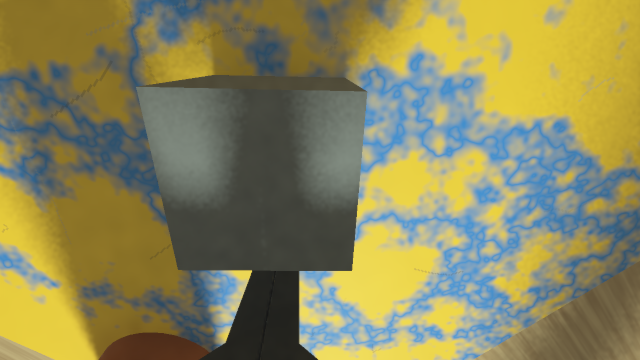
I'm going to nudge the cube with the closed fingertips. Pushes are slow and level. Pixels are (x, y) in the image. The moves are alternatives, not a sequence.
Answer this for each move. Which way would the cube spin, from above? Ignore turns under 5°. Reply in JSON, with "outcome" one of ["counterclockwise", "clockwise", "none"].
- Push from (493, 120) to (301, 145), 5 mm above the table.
{"outcome": "none"}
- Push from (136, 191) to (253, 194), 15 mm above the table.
{"outcome": "counterclockwise"}
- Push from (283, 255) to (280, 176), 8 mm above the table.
{"outcome": "none"}
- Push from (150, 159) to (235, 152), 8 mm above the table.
{"outcome": "none"}
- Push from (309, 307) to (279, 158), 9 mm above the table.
{"outcome": "none"}
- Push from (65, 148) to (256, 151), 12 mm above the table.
{"outcome": "none"}
